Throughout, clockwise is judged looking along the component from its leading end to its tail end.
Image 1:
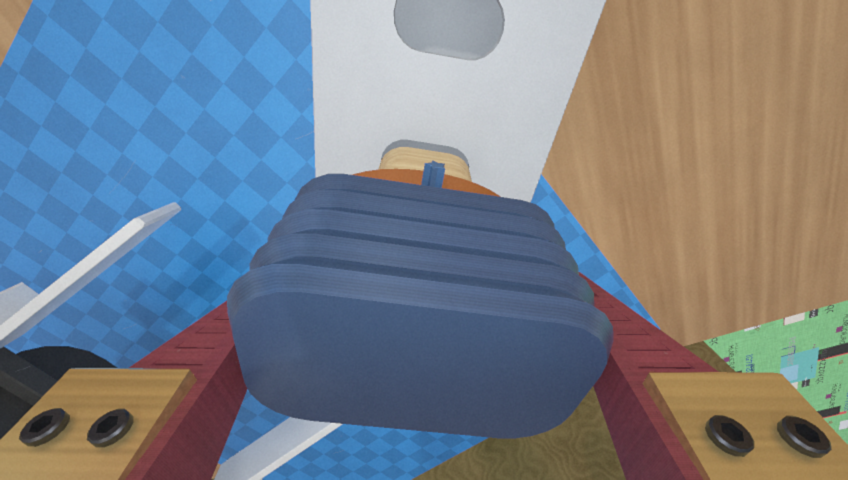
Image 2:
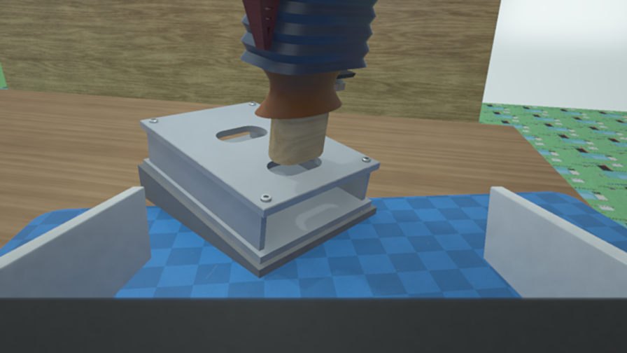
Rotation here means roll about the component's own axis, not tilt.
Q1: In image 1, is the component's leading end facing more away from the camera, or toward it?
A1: away
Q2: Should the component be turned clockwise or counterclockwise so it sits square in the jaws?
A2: clockwise
